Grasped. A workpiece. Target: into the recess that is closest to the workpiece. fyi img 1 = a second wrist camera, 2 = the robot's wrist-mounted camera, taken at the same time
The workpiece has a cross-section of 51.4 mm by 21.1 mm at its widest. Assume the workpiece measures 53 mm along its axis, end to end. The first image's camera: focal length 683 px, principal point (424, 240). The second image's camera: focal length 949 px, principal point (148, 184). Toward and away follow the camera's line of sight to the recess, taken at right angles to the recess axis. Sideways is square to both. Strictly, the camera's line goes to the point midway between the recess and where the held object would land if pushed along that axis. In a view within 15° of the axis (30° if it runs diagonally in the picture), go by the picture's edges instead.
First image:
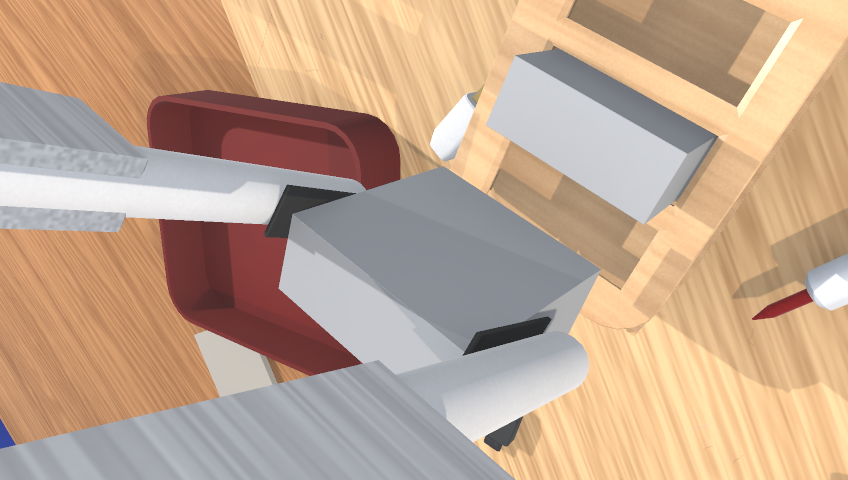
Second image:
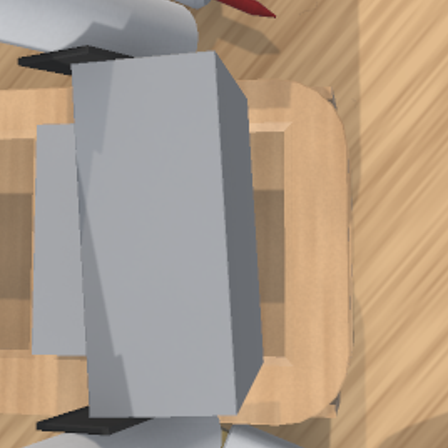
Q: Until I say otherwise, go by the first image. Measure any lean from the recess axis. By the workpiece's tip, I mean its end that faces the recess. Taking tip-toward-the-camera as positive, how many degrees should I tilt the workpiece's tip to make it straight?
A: -4 degrees
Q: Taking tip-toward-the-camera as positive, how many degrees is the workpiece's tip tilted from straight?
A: 4 degrees
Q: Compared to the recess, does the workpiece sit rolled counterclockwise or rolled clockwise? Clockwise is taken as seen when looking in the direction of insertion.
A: counterclockwise
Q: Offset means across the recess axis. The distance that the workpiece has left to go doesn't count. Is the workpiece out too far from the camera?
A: No
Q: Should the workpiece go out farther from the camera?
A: Yes
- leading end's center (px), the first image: (504, 247)
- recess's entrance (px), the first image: (563, 213)
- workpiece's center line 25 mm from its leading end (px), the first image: (445, 276)
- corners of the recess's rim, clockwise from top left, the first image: (510, 138), (657, 231), (619, 291), (483, 198)
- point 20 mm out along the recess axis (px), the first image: (534, 231)
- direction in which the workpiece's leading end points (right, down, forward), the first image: [0.64, -0.27, 0.72]
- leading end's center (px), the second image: (201, 232)
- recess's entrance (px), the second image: (235, 242)
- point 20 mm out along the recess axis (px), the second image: (222, 238)
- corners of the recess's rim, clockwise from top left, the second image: (188, 133), (283, 130), (284, 357), (187, 354)
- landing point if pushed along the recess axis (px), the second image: (230, 241)
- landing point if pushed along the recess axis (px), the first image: (566, 211)
